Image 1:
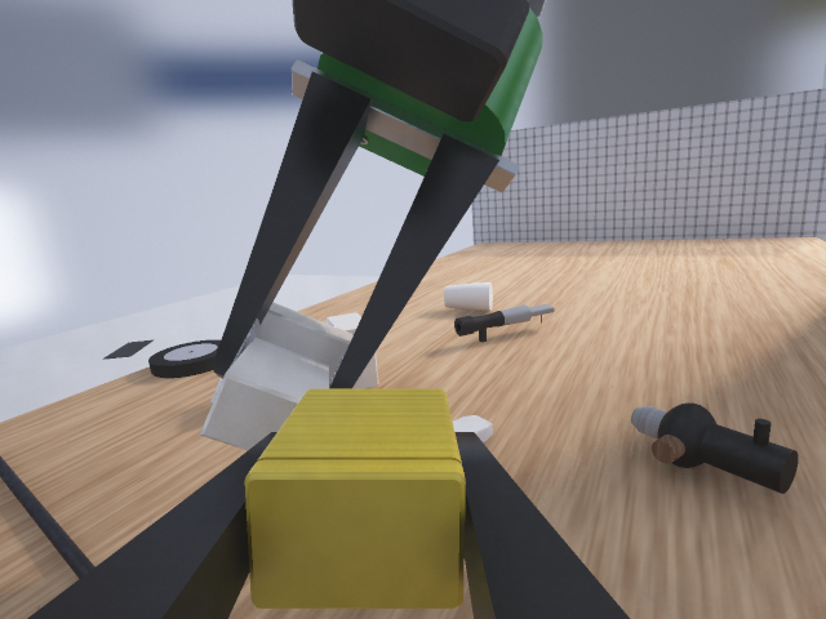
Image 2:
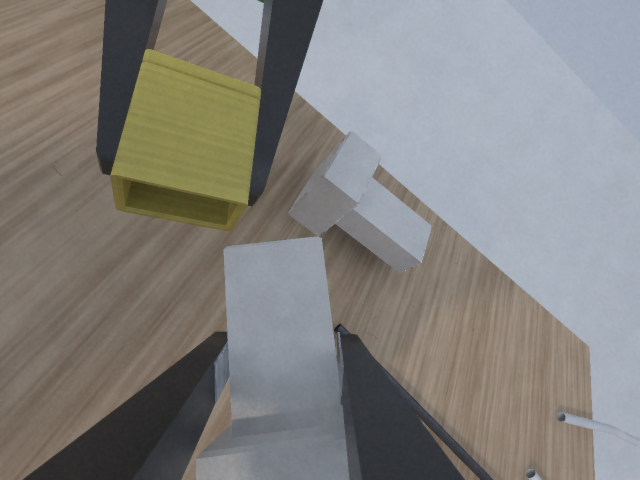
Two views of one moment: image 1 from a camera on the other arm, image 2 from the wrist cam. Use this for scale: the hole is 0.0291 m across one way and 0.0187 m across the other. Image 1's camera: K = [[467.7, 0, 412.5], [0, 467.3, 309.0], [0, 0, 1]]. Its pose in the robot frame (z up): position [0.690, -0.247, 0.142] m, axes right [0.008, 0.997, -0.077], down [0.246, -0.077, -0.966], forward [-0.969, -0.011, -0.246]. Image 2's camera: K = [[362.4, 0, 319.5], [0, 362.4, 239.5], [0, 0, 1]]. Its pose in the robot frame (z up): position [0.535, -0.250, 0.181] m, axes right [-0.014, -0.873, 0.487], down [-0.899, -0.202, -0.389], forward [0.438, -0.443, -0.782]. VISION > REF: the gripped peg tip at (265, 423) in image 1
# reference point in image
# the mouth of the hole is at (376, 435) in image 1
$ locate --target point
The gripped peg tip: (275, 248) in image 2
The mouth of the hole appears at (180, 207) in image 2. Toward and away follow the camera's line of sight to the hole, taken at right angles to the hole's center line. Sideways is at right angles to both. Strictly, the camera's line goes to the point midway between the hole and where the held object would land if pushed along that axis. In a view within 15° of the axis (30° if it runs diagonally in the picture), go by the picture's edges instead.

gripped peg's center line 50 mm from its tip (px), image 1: (283, 372)
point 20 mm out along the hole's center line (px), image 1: (381, 406)
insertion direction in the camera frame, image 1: [0.00, 0.14, -0.99]
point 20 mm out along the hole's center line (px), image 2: (166, 276)
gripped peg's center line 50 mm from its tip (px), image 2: (291, 427)
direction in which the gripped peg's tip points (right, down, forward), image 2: [-0.12, -0.96, 0.27]
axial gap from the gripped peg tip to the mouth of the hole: 7.0 mm
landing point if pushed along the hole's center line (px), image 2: (277, 226)
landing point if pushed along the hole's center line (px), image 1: (256, 434)
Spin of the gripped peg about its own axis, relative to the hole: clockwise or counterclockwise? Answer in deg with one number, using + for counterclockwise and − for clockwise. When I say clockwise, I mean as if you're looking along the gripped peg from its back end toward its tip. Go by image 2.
+24
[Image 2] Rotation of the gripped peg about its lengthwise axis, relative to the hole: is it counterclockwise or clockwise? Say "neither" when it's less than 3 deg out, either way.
counterclockwise
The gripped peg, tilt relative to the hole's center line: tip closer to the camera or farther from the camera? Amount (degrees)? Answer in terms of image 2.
closer, 2 deg
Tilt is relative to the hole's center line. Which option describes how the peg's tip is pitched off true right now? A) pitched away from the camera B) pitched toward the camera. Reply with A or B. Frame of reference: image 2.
B
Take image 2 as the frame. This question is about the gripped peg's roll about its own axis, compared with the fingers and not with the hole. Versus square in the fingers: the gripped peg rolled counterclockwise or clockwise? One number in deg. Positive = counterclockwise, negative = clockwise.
0
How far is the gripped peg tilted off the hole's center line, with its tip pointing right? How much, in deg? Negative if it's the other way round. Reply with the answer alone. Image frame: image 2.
-10
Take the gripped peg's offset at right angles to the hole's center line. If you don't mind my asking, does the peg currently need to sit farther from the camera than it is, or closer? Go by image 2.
closer
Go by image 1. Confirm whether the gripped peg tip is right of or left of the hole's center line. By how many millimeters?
left, 25.9 mm
